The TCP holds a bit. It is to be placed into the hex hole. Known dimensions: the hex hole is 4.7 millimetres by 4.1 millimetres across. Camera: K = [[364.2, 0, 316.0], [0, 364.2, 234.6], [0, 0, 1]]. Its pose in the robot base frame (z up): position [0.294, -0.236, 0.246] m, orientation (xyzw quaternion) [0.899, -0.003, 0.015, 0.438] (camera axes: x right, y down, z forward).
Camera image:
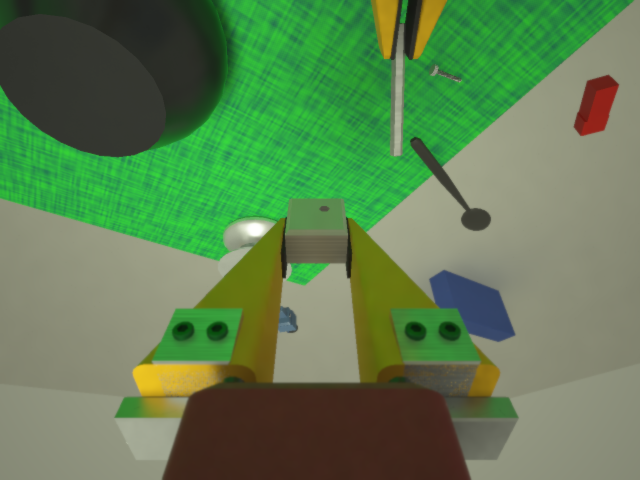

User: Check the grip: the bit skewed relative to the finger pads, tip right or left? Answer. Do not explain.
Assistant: right
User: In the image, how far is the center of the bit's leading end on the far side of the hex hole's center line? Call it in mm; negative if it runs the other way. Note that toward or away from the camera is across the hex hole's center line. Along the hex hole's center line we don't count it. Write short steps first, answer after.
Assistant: Tip at [396, 155], hex hole at [324, 208]
Gap along the axis ≈ 27.3 mm
Pushed straight in, it lands at [387, 218]
Its miss has a component of 5.2 px to the near side
Scale that way ≈ 1.37 px/mm
Offset = 5.2 / 1.37 = 3.8 mm
Answer: -3.8
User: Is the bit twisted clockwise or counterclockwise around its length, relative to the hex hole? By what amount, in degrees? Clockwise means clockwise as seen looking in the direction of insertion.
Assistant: Hard to tell from this view: somewhere between 28° clockwise and 10° counterclockwise. A closer look or another angle would help.
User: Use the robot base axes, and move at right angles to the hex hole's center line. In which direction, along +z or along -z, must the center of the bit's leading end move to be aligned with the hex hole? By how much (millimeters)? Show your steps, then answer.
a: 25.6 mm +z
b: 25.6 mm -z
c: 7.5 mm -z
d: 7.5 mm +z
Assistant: Move right ≈ -25.7 mm, along [0.99, 0.04, 0.15]
Move to the far side ≈ 3.8 mm, along [0.16, -0.25, -0.96]
z: -25.7 × 0.15 + 3.8 × -0.96 = -7.5 mm
Answer: c
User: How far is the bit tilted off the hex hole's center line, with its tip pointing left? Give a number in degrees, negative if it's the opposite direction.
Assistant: -5
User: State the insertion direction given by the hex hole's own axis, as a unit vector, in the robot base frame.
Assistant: [0.00, -0.97, 0.25]
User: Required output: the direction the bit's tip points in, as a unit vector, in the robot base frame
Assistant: [0.06, -0.87, 0.48]
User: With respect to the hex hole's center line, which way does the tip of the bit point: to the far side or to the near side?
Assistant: near side
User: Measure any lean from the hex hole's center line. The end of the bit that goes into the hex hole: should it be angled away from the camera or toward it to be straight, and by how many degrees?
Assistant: Away from the camera, 14°
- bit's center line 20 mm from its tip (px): [397, 95]
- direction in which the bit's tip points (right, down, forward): [0.06, 0.92, 0.39]
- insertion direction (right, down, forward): [0.00, 0.79, 0.61]
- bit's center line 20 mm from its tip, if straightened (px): [404, 97]
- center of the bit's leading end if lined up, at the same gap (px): [325, 147]
